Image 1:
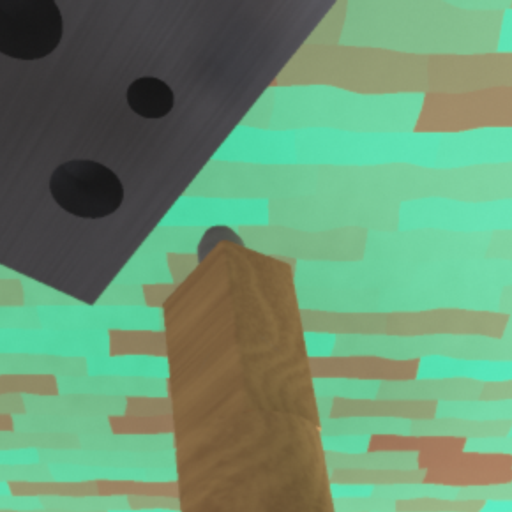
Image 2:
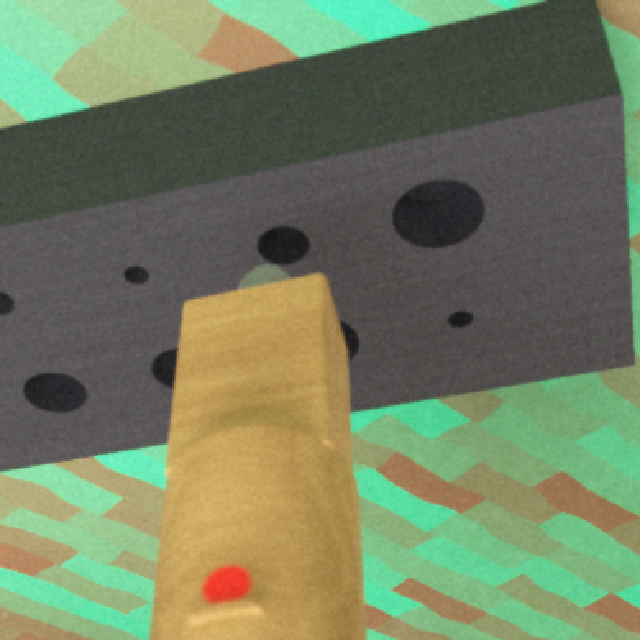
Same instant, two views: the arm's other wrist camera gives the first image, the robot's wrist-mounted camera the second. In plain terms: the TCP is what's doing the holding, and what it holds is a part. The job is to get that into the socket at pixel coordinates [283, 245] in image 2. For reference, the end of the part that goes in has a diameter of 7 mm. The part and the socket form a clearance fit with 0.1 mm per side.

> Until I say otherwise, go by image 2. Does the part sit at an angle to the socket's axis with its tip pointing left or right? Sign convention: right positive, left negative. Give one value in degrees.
1
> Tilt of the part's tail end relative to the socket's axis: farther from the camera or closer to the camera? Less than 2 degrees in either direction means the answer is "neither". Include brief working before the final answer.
If it were straight, the part would be seen about 46° from end-on
It's seen about 35° from end-on
Its tail end leans 46 - 35 = 11° closer to the camera, so its tip points farther from the camera
So: Closer
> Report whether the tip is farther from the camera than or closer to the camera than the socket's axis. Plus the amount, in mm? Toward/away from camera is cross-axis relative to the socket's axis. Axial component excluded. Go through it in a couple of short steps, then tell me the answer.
Image 2: tip at (267, 280), socket at (283, 245)
Image 1: tip at (218, 235), socket at (150, 98)
Let g be the gap along the axis, d the offset away from image 2's camera, and s the offset to the right in image 2
s ≈ -2.0 mm
In image 2 it looks 4.0 mm out along the axis: 0.7 g + 0.72 d + 0.01 s = 4.0
In image 1 it looks 17.1 mm out along the axis: 0.56 g - 0.51 d + 0.66 s = 17.1
Solving: g = 20.1 mm, d = -14.0 mm
So: Closer, 14.0 mm
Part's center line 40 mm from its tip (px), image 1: (252, 477)
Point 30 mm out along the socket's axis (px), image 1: (133, 230)
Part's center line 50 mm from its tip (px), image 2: (258, 611)
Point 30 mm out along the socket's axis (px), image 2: (286, 418)
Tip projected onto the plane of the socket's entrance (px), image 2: (266, 166)
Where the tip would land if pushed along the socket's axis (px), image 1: (222, 150)
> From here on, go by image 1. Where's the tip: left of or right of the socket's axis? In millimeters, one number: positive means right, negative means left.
11.9
